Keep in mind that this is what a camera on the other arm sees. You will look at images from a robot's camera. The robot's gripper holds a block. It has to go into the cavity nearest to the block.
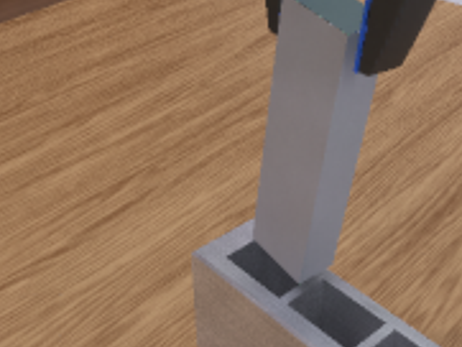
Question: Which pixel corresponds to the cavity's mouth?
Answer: (270, 265)
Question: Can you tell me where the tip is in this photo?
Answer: (291, 251)
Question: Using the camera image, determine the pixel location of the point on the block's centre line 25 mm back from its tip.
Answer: (302, 192)
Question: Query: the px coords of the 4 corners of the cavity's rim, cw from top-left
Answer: (225, 257), (262, 235), (316, 273), (279, 298)
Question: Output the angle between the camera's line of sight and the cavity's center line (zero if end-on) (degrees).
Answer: 48°
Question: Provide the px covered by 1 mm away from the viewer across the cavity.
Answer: 2.2
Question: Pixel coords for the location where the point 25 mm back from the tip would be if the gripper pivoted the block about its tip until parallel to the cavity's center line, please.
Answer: (294, 185)
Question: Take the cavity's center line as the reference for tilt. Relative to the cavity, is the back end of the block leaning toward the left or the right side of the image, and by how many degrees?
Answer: Toward the right side, 5 degrees
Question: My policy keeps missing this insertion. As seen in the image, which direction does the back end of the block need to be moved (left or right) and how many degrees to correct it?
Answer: Left, 5 degrees
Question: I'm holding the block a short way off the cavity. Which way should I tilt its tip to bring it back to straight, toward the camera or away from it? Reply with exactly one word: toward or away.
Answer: toward
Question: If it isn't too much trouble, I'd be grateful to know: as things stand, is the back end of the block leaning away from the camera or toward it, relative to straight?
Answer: Toward
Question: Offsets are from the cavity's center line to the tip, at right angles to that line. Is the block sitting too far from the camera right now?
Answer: Yes
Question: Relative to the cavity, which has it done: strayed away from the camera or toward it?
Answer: away
